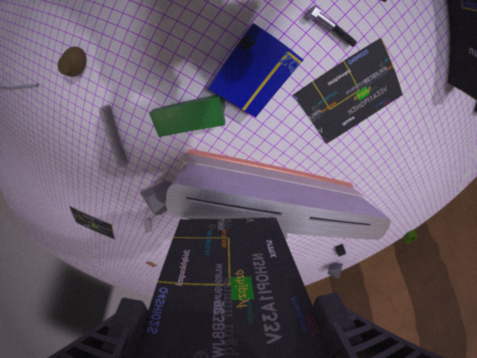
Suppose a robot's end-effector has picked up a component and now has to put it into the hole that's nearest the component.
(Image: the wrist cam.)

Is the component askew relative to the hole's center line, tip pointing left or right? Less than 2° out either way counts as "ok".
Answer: ok

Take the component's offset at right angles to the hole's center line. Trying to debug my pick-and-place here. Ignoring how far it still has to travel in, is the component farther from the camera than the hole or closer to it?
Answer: Farther

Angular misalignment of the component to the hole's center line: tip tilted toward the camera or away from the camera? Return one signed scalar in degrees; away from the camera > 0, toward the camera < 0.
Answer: 0

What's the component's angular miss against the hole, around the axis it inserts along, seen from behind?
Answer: 12 degrees counterclockwise

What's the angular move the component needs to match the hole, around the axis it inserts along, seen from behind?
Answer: 12 degrees clockwise

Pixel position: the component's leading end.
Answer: [228, 219]

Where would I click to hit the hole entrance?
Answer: [234, 207]

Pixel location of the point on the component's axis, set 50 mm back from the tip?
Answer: [229, 291]

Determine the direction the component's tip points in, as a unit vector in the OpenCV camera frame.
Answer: [-0.05, -0.34, 0.94]

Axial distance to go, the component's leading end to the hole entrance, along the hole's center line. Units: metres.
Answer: 0.0015 m

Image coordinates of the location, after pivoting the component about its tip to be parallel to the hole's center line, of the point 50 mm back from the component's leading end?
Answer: [230, 291]

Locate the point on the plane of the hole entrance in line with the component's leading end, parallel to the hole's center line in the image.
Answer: [228, 217]
